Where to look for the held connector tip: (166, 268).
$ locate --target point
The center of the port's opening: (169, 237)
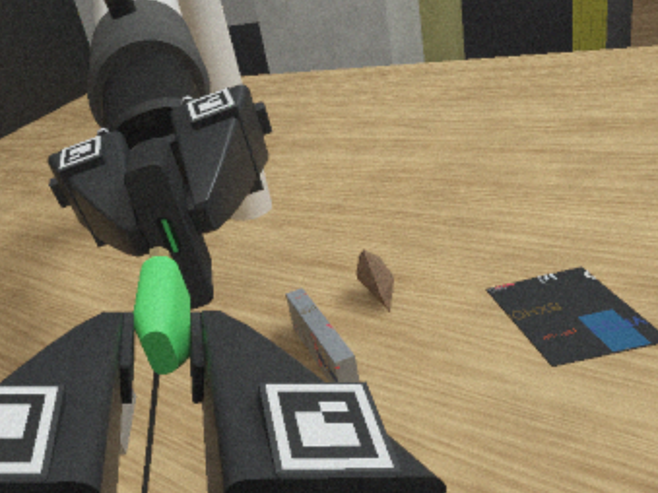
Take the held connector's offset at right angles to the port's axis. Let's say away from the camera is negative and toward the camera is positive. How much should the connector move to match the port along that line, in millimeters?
-2 mm
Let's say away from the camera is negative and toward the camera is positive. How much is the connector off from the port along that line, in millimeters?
+2 mm
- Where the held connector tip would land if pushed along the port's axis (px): (169, 232)
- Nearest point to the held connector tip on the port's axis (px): (167, 274)
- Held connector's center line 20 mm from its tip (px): (163, 309)
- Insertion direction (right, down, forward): [0.02, -0.40, 0.92]
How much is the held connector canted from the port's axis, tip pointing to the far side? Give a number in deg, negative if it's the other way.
0
